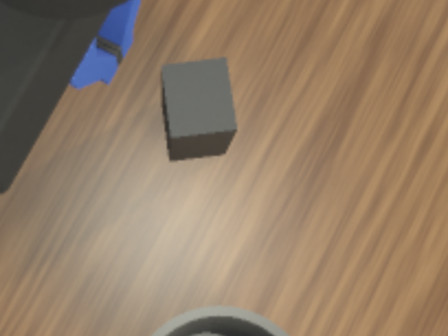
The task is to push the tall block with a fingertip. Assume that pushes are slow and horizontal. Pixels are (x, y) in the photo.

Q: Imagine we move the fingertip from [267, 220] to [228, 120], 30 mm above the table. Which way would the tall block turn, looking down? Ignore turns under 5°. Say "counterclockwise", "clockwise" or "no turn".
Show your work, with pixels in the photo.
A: In the photo, it goes mostly up.
The center of mass is at [195, 113].
The push's line passes right of the center of mass.
Pushing up, right of the center of mass, turns it counterclockwise.
Answer: counterclockwise
